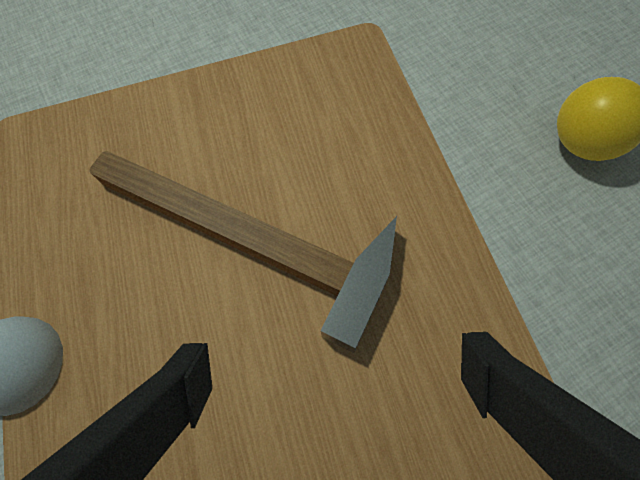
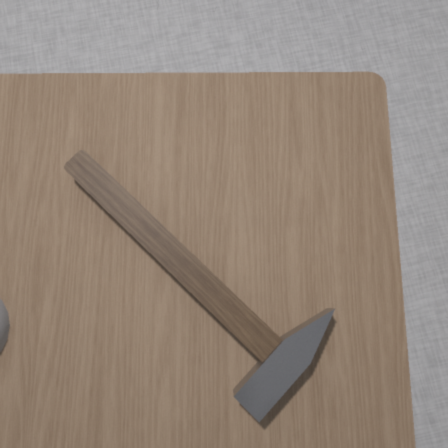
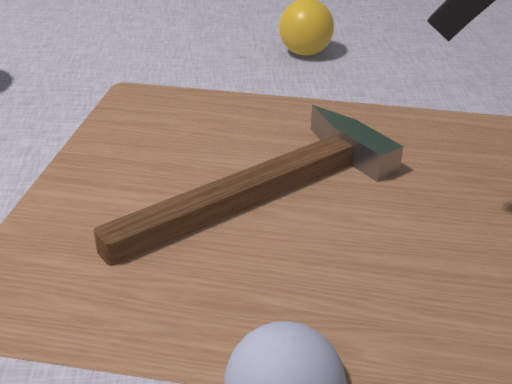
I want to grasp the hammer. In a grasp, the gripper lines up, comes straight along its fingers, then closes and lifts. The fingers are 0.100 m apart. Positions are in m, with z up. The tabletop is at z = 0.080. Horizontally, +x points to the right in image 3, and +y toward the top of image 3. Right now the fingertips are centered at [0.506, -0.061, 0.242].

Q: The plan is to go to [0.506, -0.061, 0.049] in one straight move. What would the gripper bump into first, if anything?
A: The table
